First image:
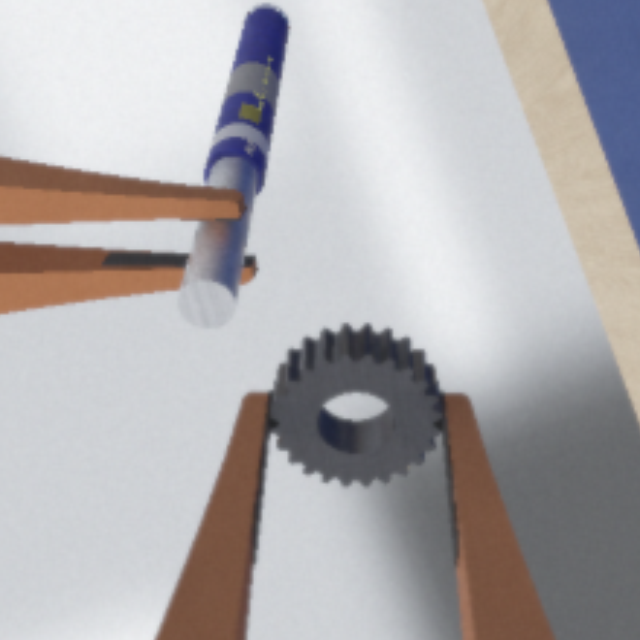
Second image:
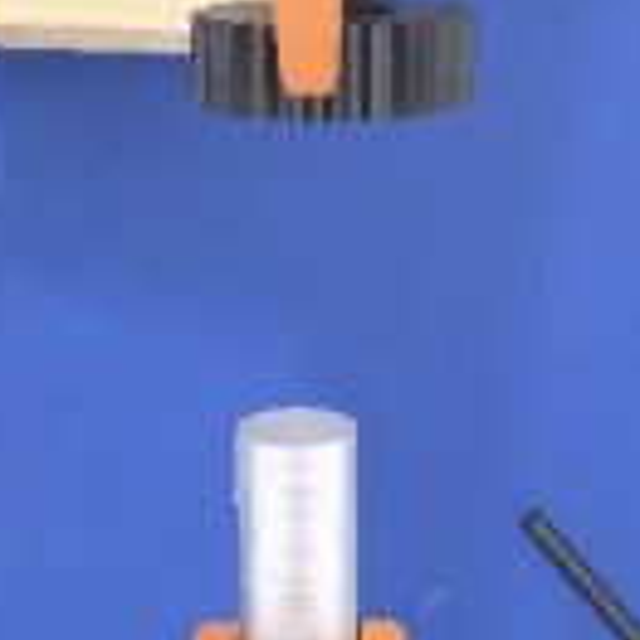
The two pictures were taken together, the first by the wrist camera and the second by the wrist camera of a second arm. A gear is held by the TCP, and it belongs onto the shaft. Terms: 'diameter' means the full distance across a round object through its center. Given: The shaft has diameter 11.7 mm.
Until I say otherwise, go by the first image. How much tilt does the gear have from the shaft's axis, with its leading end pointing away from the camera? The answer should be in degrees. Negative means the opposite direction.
0
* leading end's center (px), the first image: [356, 390]
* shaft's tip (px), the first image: [206, 305]
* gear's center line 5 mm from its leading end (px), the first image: [356, 408]
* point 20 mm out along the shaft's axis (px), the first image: [193, 365]
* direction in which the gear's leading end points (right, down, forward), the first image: [0.01, -0.57, 0.82]
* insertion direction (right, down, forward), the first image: [0.01, -0.56, 0.83]
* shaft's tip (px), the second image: [296, 427]
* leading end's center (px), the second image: [333, 99]
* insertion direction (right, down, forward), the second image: [0.02, 0.92, 0.38]
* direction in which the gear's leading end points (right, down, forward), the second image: [0.02, 0.92, 0.38]
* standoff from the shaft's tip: 27 mm
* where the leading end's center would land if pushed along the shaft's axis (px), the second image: [334, 339]
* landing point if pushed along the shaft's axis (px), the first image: [356, 308]
